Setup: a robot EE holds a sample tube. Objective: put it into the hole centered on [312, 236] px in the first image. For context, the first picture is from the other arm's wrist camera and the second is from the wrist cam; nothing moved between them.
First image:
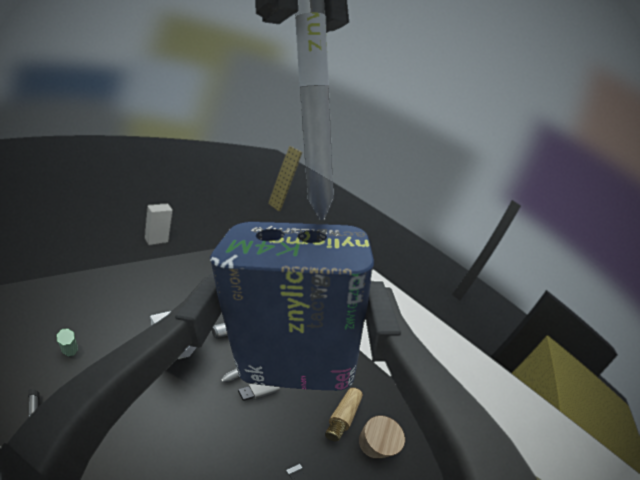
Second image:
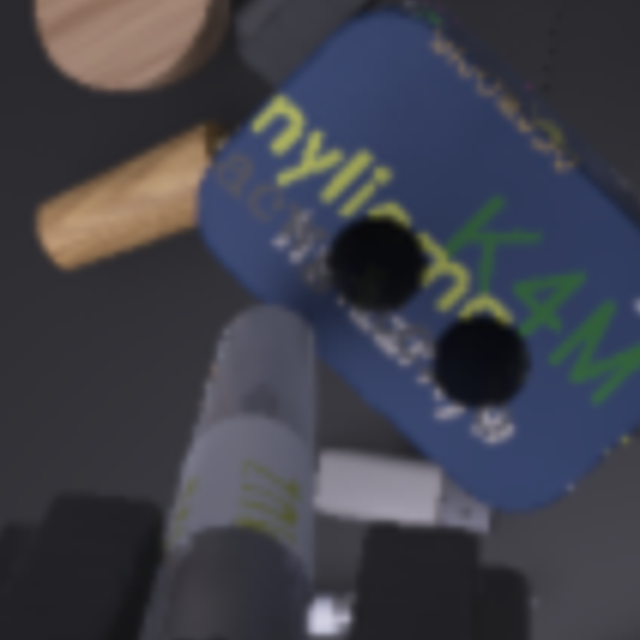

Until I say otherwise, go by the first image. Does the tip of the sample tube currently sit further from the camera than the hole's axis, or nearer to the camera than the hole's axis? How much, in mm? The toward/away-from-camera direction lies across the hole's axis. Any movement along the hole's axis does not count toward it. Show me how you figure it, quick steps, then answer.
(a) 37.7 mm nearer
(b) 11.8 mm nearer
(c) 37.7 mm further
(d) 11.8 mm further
Tip at x=321, y=218, hole at x=312, y=236
Gap along the axis ≈ 1.6 mm
Pushed straight in, it lands at x=321, y=222
Its miss has a component of 14.1 px further from the camera
Scale that way ≈ 1.2 px/mm
Offset = 14.1 / 1.2 = 11.8 mm
Final answer: d
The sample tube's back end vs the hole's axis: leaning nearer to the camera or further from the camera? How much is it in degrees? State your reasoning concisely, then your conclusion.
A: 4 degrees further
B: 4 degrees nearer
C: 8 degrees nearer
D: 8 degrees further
If it were straight, the sample tube would be seen about 68° from end-on
It's seen about 64° from end-on
Its back end leans 68 - 64 = 4° nearer to the camera, so its tip points further from the camera
Final answer: B
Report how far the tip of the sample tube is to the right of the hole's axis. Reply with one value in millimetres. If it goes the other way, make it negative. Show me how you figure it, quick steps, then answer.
Tip at x=321, y=218, hole at x=312, y=236
Gap along the axis ≈ 1.6 mm
Pushed straight in, it lands at x=321, y=222
Its miss has a component of 9.2 px to the right
Scale that way ≈ 2.88 px/mm
Offset = 9.2 / 2.88 = 3.2 mm
Final answer: +3.2
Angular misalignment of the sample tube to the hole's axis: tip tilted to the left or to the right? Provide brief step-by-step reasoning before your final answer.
Tip at x=321, y=218
50 mm back along its center line: x=313, y=75
If it were straight, that would be at x=325, y=76
The difference has a component of 12.1 px to the left
At about 3.17 px/mm, that's 12.1 / 3.17 = 3.8 mm
Its back end leans asin(3.8 / 50) = 4° that way, so its tip points to the right
Final answer: right
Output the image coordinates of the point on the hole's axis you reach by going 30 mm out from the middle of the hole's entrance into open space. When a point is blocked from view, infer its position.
x=313, y=144
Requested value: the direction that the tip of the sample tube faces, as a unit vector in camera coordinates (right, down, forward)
[0.05, 0.86, 0.50]
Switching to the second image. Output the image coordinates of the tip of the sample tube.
x=271, y=333
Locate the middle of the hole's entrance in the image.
x=377, y=264
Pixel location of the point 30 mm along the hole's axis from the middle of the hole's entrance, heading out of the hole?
x=350, y=329
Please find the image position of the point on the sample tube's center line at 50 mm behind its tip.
x=247, y=492
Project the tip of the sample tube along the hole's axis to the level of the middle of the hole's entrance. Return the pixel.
x=273, y=330
